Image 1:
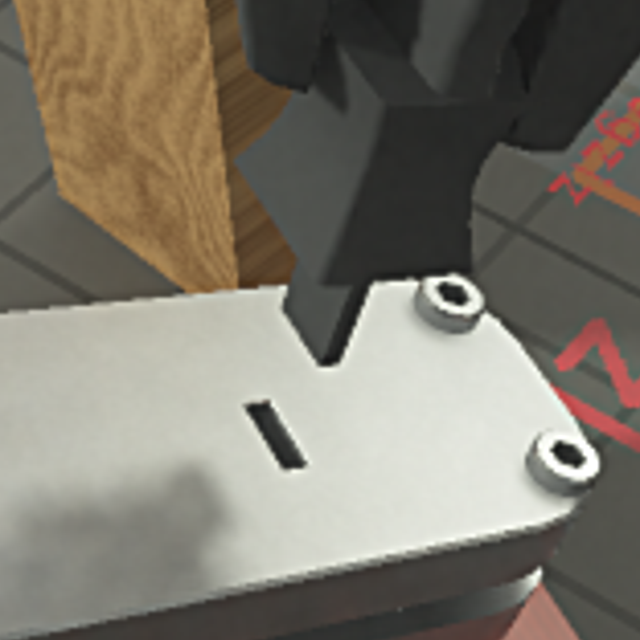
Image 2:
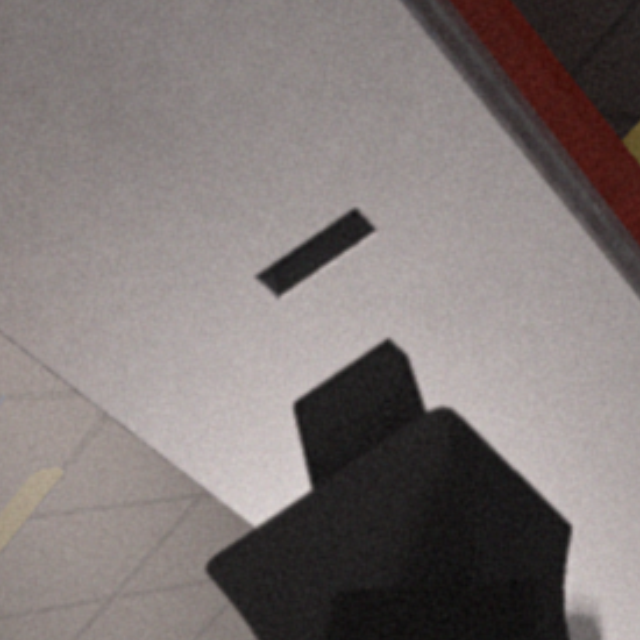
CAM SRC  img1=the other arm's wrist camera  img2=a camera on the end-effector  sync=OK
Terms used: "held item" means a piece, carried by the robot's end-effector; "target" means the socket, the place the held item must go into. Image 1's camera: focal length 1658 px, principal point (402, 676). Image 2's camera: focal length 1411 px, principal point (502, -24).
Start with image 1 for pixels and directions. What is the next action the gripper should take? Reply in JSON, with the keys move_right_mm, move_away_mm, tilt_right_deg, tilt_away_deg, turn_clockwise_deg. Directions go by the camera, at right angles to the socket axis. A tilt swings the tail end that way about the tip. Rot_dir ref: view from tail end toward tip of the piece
{"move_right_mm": 0.3, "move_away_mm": -0.1, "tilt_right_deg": 0, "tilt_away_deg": 0, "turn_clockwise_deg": 0}
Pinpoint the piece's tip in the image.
(309, 337)
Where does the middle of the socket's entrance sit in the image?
(276, 434)
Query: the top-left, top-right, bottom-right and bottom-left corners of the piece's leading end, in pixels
(280, 308), (300, 306), (339, 366), (319, 369)
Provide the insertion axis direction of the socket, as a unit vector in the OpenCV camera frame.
[-0.32, 0.60, 0.74]
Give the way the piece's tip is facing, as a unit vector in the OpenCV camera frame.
[-0.32, 0.60, 0.74]
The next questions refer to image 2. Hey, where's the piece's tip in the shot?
(349, 377)
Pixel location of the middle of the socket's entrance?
(317, 253)
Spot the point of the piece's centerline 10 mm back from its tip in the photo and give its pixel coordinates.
(390, 521)
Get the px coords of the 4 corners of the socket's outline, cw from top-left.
(256, 276), (355, 208), (377, 231), (280, 298)
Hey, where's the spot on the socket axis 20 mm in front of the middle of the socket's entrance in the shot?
(391, 512)
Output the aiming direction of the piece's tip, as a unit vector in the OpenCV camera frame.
[-0.29, -0.48, 0.83]
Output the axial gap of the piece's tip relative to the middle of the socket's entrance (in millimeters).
10.3
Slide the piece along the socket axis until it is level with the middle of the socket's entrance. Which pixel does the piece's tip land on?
(315, 257)
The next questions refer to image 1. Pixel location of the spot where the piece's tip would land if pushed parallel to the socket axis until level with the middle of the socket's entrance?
(274, 432)
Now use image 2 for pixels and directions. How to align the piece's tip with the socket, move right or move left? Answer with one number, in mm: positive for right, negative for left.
0.2
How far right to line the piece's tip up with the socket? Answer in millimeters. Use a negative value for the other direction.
0.2
